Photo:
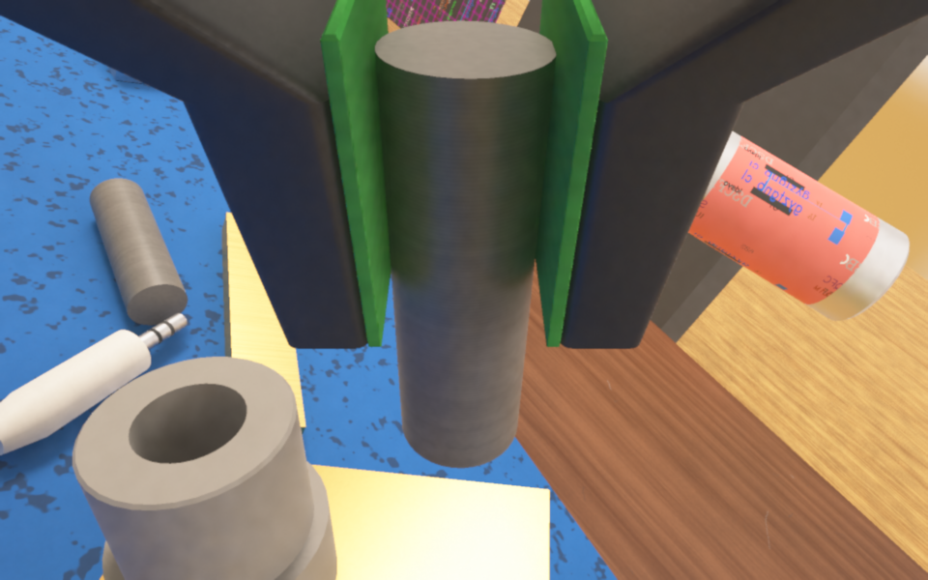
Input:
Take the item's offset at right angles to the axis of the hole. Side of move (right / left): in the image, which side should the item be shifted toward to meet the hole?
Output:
Left

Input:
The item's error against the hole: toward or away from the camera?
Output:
Toward

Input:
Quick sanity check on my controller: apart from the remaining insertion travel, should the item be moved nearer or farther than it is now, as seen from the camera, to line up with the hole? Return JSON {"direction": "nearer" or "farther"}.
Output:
{"direction": "farther"}

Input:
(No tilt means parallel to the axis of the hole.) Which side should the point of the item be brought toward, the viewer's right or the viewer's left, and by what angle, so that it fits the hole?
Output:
The viewer's left, 1.7°

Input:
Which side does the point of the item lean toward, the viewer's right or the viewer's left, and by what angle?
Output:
The viewer's right, 1.7°

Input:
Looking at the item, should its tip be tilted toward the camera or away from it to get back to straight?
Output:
toward

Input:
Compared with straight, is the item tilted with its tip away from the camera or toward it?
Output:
It's tilted with its tip away from the camera.
